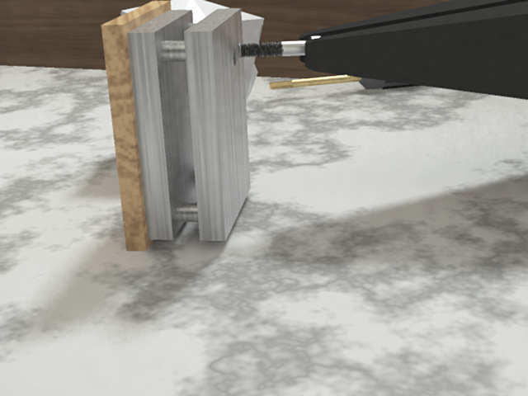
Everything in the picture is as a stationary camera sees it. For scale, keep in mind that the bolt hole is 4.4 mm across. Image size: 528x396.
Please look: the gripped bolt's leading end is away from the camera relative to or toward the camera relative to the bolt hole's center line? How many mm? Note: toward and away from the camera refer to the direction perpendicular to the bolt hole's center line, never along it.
Away, 3.3 mm
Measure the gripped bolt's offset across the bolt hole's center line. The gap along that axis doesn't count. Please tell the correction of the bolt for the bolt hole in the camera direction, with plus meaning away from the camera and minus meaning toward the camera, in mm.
-3.3 mm
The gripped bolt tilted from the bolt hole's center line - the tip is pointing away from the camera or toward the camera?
Toward
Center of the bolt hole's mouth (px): (234, 57)
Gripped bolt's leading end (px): (239, 50)
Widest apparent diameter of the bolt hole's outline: 17 px
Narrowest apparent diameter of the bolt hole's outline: 3 px
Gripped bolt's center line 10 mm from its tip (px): (275, 49)
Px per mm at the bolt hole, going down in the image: 3.8
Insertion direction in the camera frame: [-0.99, -0.01, 0.15]
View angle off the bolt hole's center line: 79°
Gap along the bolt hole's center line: 0.6 mm
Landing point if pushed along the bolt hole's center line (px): (236, 50)
